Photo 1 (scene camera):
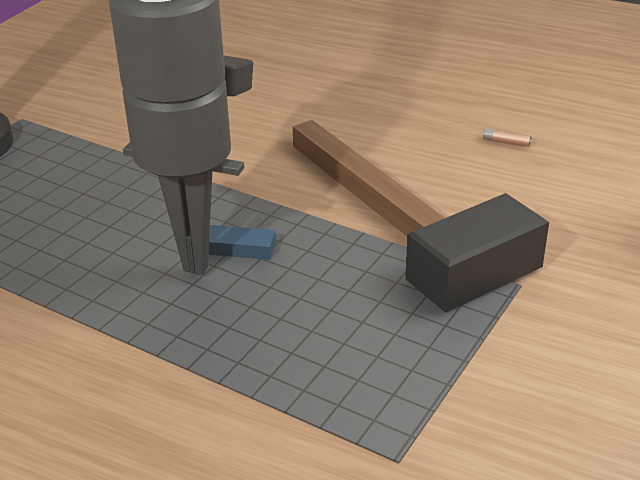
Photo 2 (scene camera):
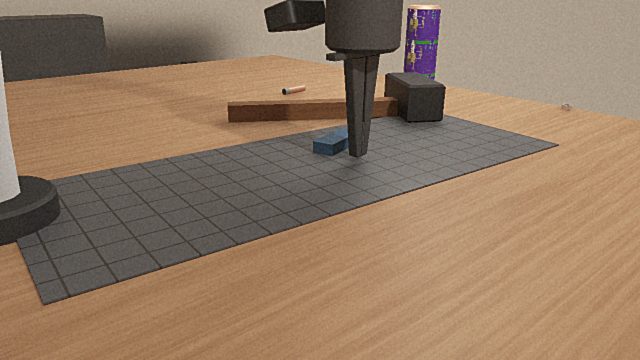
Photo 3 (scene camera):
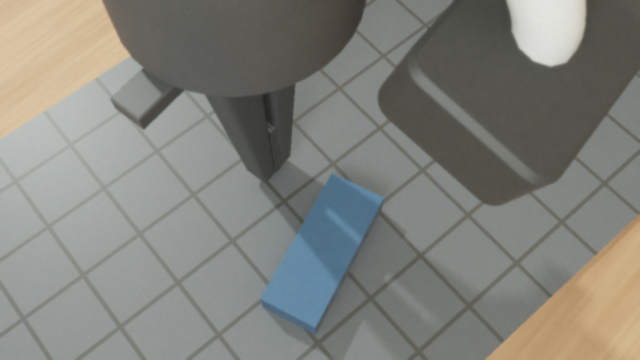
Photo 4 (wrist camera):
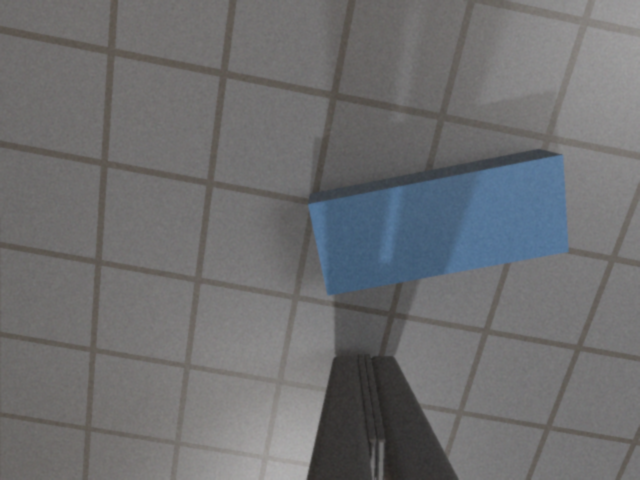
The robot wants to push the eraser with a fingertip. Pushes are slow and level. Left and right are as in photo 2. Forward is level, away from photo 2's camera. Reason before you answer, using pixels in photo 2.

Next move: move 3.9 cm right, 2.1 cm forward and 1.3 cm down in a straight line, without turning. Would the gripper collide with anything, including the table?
Path of the gripper's tip: (357, 155) to (393, 160)
Height above the table: 0.5 cm to -0.8 cm
After 1.9 cm, a finger hits the table at (369, 156).
Answer: Yes.
